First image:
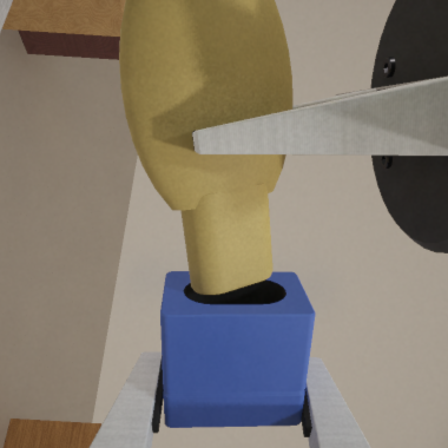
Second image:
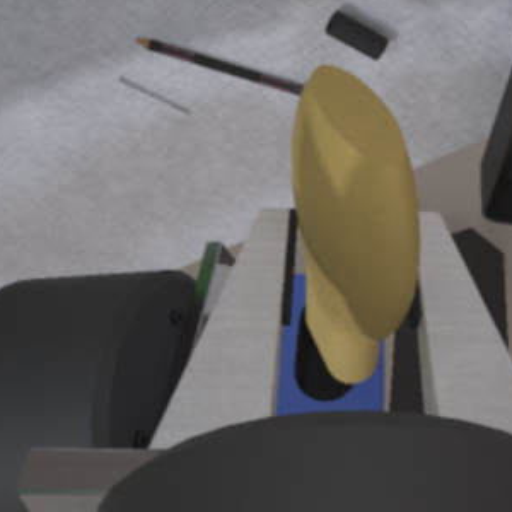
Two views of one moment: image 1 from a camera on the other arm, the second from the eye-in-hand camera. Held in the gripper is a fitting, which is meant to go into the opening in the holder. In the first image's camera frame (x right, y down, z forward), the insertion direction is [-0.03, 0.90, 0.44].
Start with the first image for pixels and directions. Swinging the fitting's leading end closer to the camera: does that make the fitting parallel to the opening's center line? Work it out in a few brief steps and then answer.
If it were straight, the fitting would be seen about 65° from end-on
It's seen about 70° from end-on
Its back end leans 70 - 65 = 5° farther from the camera, so its leading end points closer to the camera
=> No
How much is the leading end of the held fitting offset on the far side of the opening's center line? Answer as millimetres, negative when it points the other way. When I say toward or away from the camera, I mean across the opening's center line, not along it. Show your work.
The first image: leading end at x=233, y=280, opening at x=235, y=290
The second image: leading end at x=340, y=340, opening at x=328, y=343
Let g be the gap along the axis, d the offset away from the first image's camera, and s the offset to the right in the first image
s ≈ -0.6 mm
In the first image it looks 2.6 mm out along the axis: 0.9 g + 0.45 d = 2.6
In the second image it looks 3.1 mm across the axis (right is positive): 0.95 d - 0.33 s = 3.1
Solving: g = 1.4 mm, d = 3.1 mm
=> 3.1
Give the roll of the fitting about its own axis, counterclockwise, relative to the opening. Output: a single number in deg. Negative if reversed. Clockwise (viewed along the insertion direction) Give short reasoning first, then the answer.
Across its leading end, its midline runs from x=196, y=292 to x=266, y=270
Matched to the opening, that would run from x=191, y=285 to x=274, y=276
So it's rolled about 28° counterclockwise
=> 28
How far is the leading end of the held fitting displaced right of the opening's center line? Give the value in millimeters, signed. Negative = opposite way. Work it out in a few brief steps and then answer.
Leading end at x=233, y=280, opening at x=235, y=290
Gap along the axis ≈ 1.4 mm
Pushed straight in, it lands at x=232, y=285
Its miss has a component of 2.4 px left
Scale that way ≈ 3.8 px/mm
Offset = 2.4 / 3.8 = 0.6 mm
=> -0.6
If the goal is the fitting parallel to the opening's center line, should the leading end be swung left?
Yes
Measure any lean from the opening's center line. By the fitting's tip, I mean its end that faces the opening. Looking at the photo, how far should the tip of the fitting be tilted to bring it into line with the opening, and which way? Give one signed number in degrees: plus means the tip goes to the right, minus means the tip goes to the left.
-7°
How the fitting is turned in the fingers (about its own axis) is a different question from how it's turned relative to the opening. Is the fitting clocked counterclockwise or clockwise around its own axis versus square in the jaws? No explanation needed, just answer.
Counterclockwise
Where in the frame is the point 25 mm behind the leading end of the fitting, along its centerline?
x=223, y=185
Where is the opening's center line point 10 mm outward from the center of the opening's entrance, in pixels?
x=236, y=255
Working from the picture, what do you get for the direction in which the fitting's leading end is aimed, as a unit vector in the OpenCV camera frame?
[0.10, 0.93, 0.36]
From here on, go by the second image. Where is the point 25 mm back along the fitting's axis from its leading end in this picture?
x=344, y=274
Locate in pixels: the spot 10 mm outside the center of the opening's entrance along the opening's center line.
x=324, y=324
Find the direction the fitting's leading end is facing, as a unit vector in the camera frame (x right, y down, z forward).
[-0.04, 0.78, 0.63]
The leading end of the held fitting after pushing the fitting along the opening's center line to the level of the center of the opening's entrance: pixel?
x=341, y=342
